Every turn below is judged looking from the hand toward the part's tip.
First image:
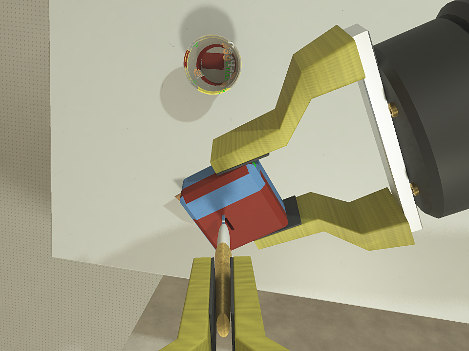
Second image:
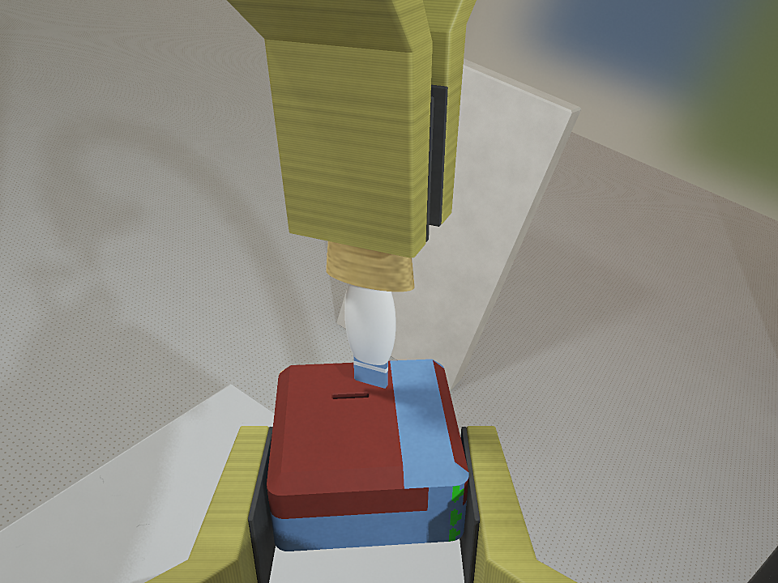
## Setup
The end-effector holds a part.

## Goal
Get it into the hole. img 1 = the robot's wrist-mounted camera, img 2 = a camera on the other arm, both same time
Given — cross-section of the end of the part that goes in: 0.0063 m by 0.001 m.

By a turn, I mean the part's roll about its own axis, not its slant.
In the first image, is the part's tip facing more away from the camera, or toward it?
Away
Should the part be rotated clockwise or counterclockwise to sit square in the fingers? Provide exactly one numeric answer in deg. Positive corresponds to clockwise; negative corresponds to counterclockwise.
0
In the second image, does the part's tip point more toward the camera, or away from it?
Away
